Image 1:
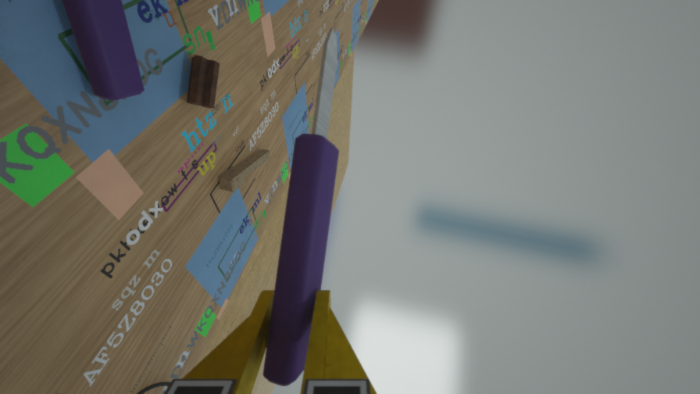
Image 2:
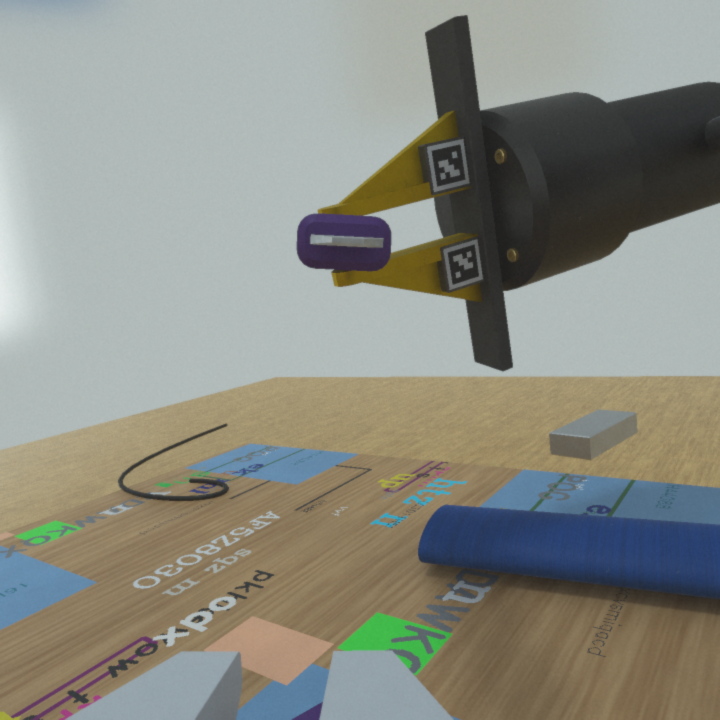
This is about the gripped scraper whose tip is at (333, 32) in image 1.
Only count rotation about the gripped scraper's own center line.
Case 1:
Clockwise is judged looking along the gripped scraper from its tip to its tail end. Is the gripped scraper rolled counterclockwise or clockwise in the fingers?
Clockwise
